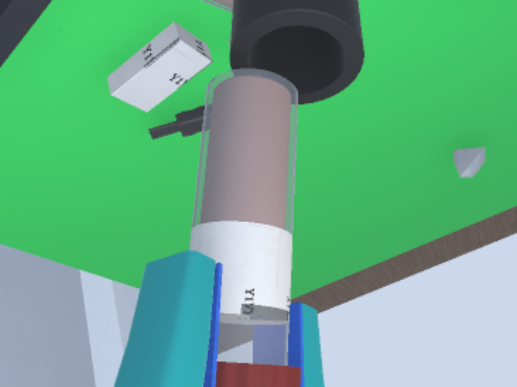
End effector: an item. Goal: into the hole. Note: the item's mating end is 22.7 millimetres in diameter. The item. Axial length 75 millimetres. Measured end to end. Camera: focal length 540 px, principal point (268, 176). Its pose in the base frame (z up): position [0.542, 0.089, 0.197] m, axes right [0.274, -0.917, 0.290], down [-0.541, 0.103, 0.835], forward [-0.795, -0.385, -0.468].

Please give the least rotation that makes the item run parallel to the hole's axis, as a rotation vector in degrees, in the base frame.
[-1, 11, -4]
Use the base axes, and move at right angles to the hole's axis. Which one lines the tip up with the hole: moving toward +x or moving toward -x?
+x
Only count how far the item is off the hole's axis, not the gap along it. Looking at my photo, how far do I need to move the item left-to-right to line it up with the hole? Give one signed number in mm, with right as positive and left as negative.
+10.7 mm
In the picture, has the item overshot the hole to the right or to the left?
It has overshot to the left.
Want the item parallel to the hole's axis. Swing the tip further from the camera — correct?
Yes
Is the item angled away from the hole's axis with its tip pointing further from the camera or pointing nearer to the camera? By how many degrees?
Nearer, 11.4°
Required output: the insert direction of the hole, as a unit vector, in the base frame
[0.04, -0.30, -0.95]
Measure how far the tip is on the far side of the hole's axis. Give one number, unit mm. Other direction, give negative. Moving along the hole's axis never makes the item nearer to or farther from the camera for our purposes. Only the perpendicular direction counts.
6.9
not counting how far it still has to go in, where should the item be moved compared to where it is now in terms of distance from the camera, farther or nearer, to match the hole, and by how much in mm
nearer, 6.9 mm
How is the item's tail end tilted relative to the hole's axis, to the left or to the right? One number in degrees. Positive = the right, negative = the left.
-2.7
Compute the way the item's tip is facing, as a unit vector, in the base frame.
[0.25, -0.28, -0.93]
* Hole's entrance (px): (296, 62)
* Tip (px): (252, 90)
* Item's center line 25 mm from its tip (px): (245, 185)
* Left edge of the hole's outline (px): (247, 62)
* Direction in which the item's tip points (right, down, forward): [0.06, -0.94, 0.35]
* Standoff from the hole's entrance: 2.7 mm
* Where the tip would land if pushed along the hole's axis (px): (253, 82)
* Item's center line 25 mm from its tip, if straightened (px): (250, 175)
